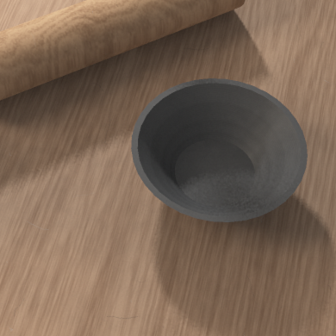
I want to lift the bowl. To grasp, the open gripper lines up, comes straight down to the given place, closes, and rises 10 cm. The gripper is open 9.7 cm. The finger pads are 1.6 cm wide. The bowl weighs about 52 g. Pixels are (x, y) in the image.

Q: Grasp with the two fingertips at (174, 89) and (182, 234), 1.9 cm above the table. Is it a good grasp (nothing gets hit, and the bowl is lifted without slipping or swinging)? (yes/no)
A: yes
